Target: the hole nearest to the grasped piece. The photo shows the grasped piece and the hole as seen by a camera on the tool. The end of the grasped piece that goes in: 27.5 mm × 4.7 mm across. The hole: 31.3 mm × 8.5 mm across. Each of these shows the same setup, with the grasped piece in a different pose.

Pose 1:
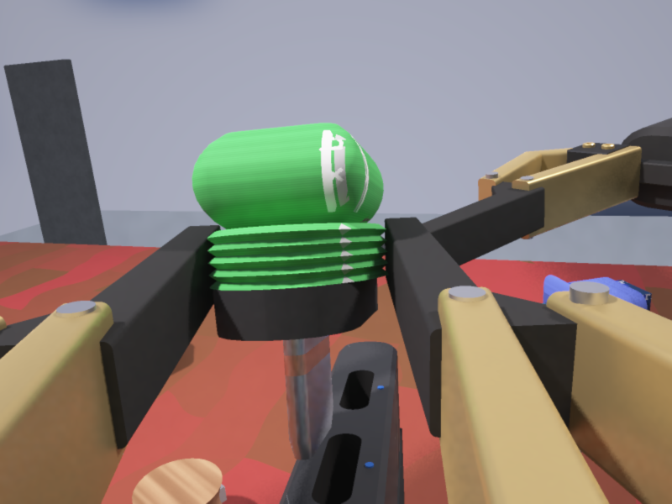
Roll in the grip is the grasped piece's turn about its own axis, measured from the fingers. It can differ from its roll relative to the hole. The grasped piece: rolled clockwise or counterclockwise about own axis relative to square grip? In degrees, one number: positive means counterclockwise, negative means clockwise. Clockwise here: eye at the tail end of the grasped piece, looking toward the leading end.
-11
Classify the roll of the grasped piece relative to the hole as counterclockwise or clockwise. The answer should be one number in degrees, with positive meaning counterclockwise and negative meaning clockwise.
-3
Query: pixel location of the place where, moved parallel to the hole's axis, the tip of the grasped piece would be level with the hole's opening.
[315, 465]

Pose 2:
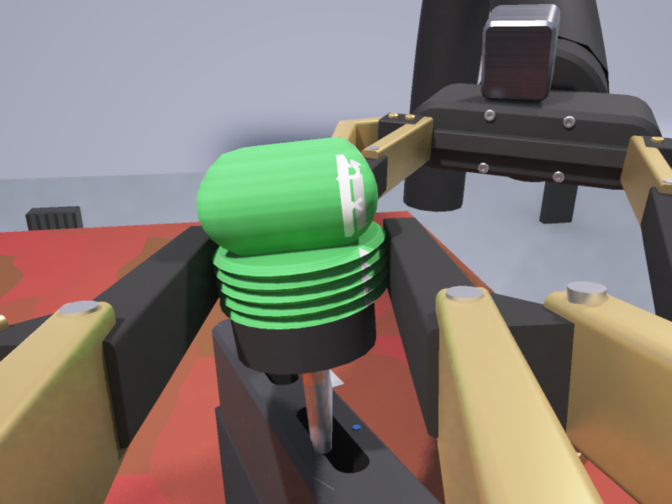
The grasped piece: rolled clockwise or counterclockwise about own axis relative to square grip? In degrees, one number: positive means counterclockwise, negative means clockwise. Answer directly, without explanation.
0
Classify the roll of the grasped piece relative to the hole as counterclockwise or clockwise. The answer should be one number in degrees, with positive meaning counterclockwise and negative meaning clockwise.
-24
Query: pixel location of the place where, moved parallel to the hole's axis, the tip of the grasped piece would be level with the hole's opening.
[324, 428]

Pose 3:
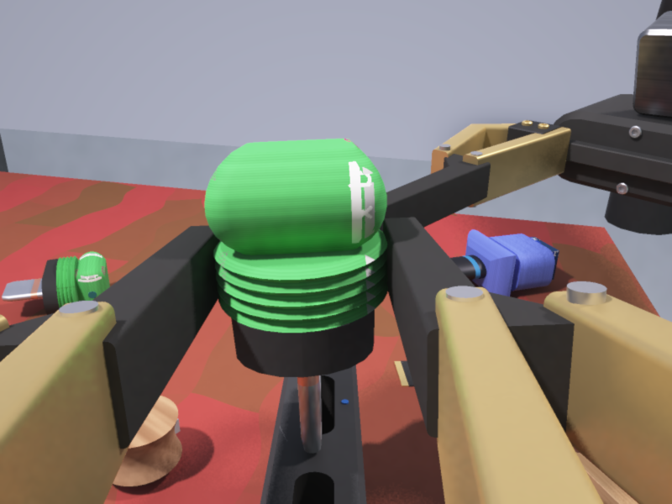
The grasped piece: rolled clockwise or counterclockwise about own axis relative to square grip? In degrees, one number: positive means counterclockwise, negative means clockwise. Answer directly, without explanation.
2
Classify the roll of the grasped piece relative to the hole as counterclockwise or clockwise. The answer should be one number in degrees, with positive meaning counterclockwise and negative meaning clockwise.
2
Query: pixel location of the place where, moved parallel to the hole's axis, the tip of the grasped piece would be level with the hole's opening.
[312, 429]
